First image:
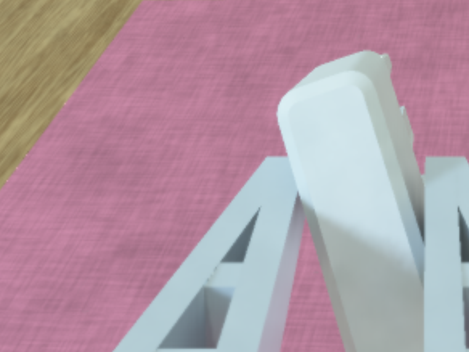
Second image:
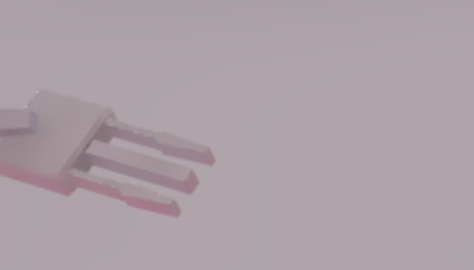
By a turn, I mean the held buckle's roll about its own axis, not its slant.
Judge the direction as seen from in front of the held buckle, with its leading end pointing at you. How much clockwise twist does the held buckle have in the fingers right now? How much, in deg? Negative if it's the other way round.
18
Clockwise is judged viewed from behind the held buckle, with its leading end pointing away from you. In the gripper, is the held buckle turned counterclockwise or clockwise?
Counterclockwise
